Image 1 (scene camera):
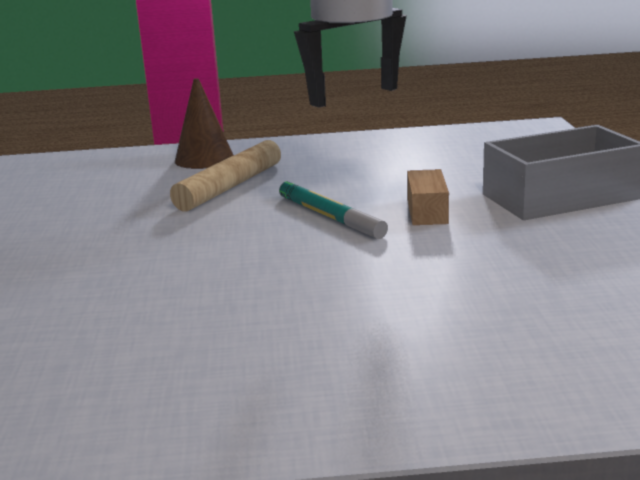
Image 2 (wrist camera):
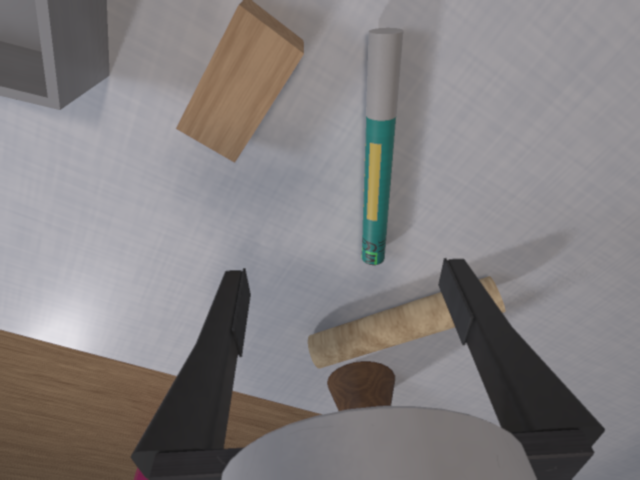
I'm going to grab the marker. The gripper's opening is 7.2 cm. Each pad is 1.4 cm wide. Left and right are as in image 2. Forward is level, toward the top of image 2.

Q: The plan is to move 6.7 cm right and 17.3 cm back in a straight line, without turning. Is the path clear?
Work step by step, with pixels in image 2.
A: Path of the gripper's tip: (344, 276) to (437, 468)
Height above the table: 10.5 cm to 10.5 cm
Nothing is in the way.
Answer: Yes
